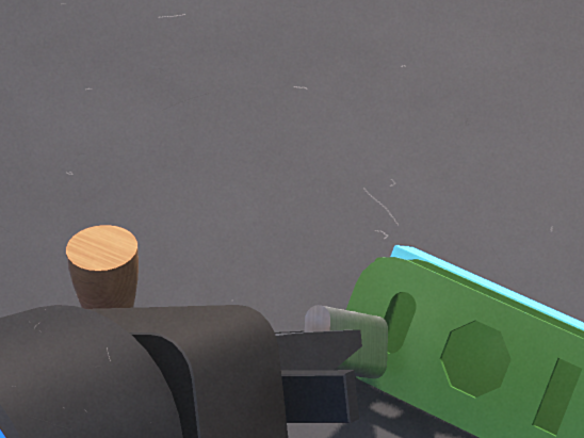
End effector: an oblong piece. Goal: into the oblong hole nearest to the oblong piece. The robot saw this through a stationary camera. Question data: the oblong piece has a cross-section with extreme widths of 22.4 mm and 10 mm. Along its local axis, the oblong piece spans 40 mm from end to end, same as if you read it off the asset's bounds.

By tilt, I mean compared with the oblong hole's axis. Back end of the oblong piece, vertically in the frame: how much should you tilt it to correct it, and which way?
5°, down
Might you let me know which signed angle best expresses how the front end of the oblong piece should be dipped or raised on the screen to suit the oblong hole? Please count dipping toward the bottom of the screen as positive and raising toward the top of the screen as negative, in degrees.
-5°
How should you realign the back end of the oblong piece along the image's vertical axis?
Tilt it down
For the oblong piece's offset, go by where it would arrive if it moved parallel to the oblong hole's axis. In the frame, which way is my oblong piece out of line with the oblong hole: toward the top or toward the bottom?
bottom
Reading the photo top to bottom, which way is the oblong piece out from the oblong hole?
Toward the bottom
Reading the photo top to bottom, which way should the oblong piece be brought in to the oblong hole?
Toward the top
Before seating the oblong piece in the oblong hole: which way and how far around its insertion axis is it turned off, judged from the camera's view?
counterclockwise 24°
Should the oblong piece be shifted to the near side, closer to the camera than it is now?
Yes
